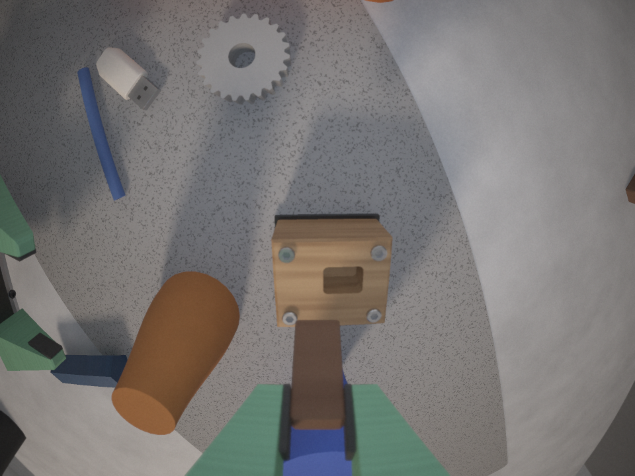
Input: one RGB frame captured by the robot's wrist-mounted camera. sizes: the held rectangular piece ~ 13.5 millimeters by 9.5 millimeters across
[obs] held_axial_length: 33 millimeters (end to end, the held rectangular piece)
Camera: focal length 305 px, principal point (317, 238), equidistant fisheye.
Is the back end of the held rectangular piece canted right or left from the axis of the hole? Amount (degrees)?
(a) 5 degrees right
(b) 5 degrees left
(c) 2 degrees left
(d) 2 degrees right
b
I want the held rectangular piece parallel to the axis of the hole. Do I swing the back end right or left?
Right
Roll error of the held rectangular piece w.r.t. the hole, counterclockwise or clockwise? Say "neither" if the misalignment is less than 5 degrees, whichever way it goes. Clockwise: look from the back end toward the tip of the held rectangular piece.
neither
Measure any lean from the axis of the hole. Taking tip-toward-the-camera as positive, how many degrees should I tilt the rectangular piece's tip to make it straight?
-16 degrees
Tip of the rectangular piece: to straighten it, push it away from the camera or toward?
Away
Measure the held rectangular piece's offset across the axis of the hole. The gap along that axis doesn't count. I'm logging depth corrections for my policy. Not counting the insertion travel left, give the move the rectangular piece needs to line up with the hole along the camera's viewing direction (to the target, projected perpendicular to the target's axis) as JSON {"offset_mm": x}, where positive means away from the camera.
{"offset_mm": -3.1}
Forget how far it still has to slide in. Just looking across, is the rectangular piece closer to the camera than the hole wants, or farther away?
farther away
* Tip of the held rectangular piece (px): (317, 327)
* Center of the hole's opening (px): (343, 280)
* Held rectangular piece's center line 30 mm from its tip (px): (317, 416)
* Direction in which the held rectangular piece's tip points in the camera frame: [0.00, -0.57, 0.82]
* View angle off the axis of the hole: 27 degrees
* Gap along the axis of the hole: 24.0 mm
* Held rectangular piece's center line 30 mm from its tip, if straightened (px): (322, 397)
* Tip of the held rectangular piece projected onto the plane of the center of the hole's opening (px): (315, 292)
